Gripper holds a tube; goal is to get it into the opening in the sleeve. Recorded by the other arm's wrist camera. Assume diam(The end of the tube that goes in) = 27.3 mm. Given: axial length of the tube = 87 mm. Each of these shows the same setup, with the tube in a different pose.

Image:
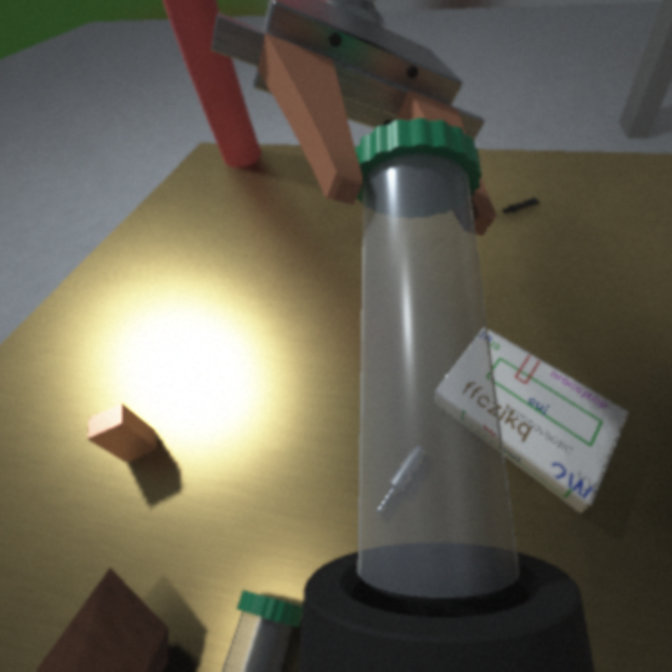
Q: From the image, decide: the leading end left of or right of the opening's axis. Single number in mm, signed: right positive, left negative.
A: 0.0
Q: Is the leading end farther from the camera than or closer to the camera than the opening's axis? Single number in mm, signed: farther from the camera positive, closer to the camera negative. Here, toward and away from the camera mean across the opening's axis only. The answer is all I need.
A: 0.0
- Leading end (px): (437, 574)
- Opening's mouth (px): (437, 575)

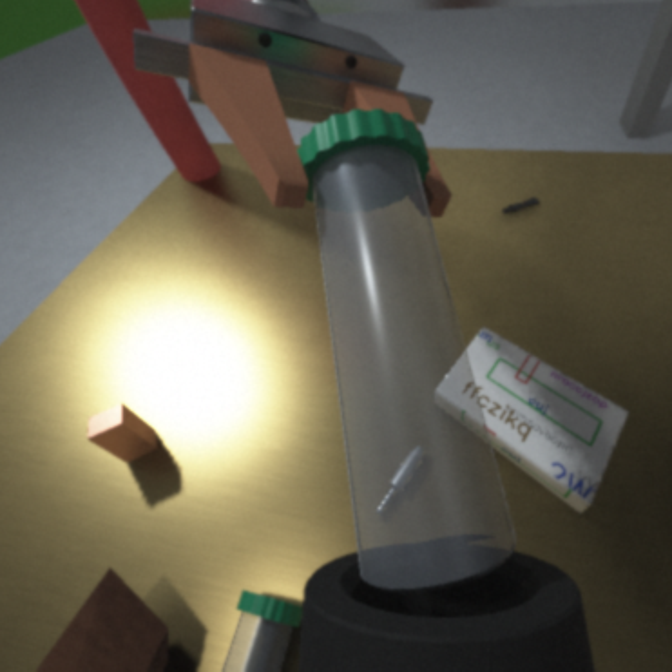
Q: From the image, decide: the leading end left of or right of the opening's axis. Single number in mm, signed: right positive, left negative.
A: 0.5
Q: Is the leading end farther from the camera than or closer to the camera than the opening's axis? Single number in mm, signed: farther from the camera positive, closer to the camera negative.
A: -0.3
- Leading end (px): (439, 559)
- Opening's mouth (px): (437, 575)

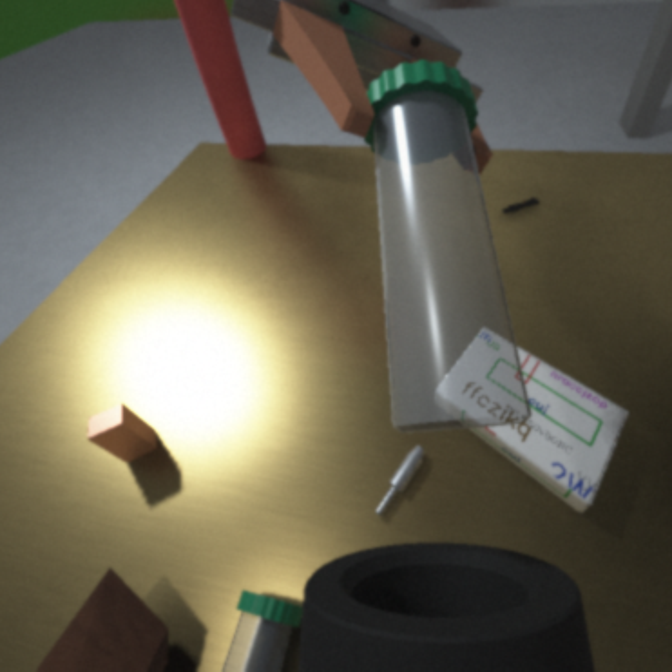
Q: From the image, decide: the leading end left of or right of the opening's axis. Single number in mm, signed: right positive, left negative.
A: 6.4
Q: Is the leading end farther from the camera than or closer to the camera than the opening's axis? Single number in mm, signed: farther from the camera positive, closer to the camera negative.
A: 1.4
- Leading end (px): (461, 427)
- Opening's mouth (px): (437, 575)

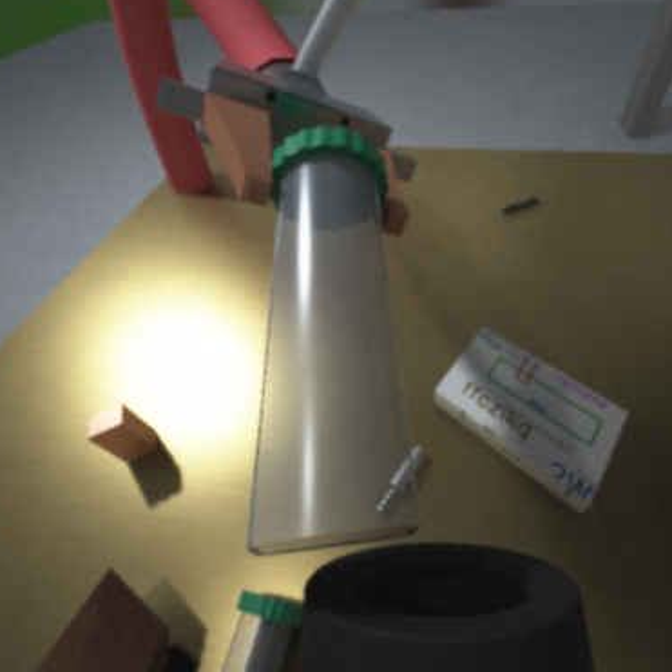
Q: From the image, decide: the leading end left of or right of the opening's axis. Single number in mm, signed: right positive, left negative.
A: -16.5
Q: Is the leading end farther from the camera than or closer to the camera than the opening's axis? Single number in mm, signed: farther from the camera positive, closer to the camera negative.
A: -8.6
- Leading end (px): (336, 545)
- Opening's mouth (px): (437, 575)

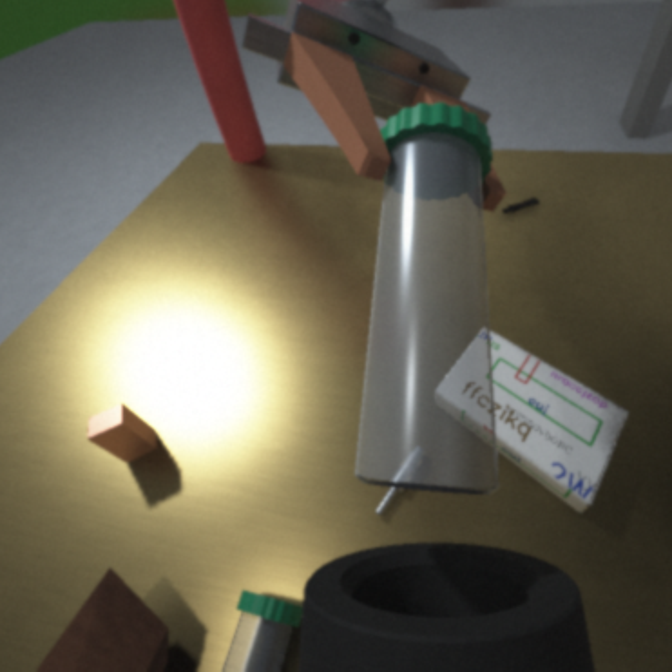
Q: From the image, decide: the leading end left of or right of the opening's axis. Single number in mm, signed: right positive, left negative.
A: -1.4
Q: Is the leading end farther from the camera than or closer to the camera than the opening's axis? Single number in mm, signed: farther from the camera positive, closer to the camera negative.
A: 2.3
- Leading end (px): (425, 487)
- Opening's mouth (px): (437, 575)

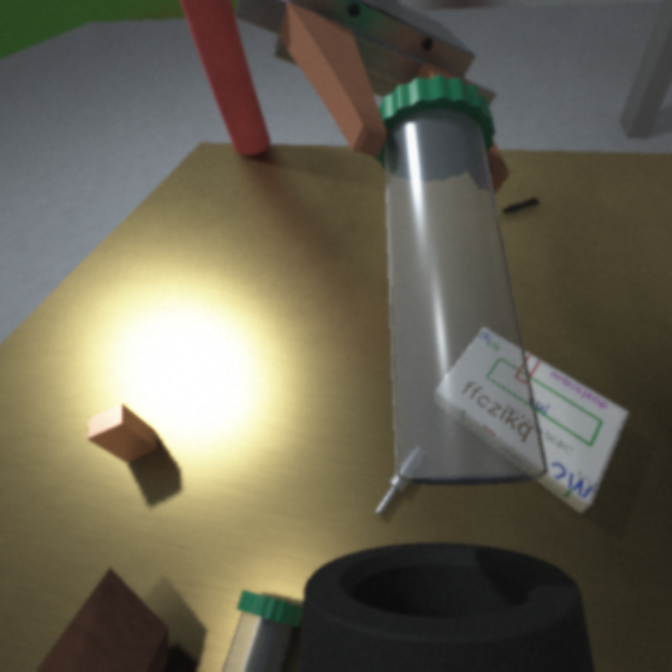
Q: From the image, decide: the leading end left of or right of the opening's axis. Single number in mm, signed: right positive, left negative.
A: 7.1
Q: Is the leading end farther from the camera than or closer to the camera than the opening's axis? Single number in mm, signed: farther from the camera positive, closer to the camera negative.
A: -1.1
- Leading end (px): (470, 478)
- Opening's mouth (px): (437, 575)

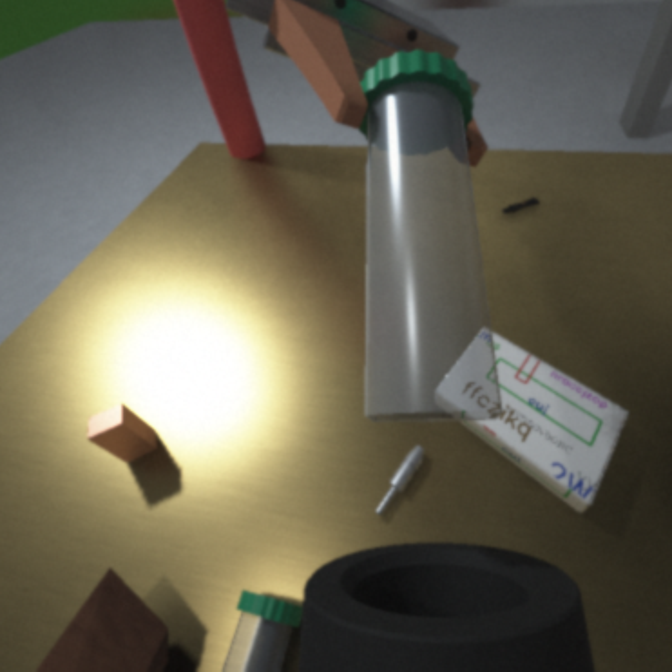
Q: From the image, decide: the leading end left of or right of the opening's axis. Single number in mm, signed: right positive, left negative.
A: 0.9
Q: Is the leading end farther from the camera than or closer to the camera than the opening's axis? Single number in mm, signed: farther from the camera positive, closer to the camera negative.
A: 0.6
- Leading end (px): (433, 420)
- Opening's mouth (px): (437, 575)

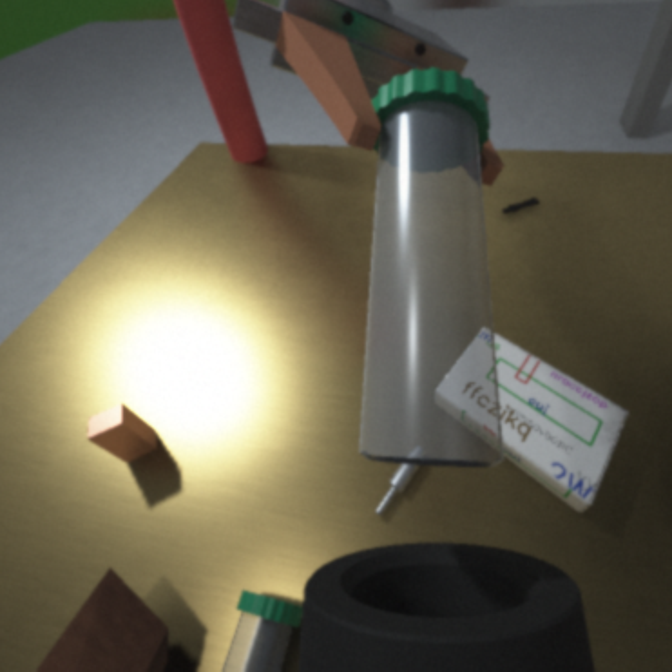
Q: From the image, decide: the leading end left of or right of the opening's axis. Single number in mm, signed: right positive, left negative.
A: -0.2
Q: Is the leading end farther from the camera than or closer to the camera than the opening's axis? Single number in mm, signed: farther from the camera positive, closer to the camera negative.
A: -0.1
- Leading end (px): (430, 461)
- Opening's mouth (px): (437, 575)
